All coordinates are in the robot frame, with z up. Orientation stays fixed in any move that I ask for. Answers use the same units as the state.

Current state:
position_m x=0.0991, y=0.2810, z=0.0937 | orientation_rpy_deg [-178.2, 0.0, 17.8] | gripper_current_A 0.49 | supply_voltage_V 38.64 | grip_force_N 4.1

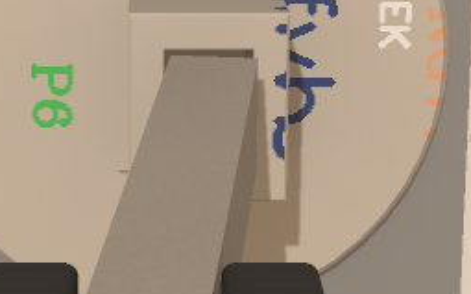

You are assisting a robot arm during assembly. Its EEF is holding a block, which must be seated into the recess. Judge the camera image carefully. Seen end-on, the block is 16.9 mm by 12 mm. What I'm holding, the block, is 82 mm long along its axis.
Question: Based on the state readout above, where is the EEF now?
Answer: x=0.0991, y=0.2810, z=0.0937
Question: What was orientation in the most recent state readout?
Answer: [-178.2, 0.0, 17.8]
